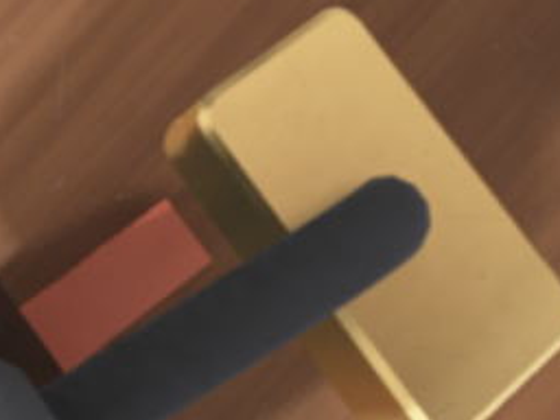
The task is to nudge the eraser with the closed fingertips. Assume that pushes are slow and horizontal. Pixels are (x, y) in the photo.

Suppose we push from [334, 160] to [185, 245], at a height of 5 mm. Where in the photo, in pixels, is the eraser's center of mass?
[113, 286]

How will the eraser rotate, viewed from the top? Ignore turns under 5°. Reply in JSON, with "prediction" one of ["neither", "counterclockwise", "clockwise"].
{"prediction": "neither"}
